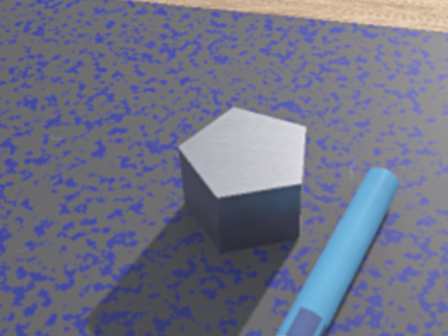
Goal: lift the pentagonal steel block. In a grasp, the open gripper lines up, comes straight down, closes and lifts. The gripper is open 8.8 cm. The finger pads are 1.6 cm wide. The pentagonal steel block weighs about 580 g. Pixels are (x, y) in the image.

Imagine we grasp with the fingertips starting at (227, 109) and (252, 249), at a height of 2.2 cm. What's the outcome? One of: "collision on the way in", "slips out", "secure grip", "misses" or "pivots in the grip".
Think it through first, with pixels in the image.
Way in: clear.
The fingers overlap it by 1.3 cm from their tips.
Width at the pads: 5.4 cm
Once gripped, the pads press on it head-on.
Weight: about 580 g
Center of mass: (248, 179), 0.4 cm horizontally from the middle of where it's gripped
The pads can hold that.
Answer: secure grip
